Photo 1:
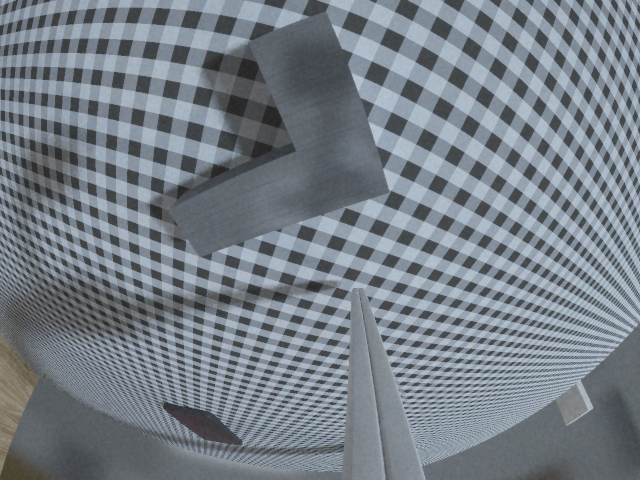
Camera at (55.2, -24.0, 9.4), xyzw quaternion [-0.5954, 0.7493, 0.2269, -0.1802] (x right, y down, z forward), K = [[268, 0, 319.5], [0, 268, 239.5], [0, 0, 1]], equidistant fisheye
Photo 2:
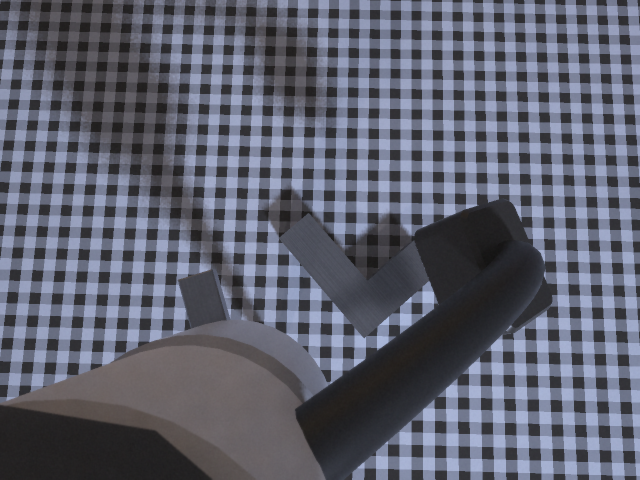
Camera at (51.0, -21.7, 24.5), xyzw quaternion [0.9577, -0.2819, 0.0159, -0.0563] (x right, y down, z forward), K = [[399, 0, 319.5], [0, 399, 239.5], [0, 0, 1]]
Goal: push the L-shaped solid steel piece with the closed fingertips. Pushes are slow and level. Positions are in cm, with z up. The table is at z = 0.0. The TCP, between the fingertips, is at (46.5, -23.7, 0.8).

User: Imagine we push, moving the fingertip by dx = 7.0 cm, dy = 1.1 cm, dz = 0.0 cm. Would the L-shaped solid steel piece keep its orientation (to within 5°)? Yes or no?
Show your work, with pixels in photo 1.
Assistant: The push goes from (357, 291) to (290, 143).
In photo 1, it goes mostly up.
The center of mass is at (283, 156).
The push's line passes right of the center of mass.
Pushing up, right of the center of mass, turns it counterclockwise.
Answer: No

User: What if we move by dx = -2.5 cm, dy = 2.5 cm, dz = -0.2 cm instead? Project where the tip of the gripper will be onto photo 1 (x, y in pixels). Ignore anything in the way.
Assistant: (317, 328)
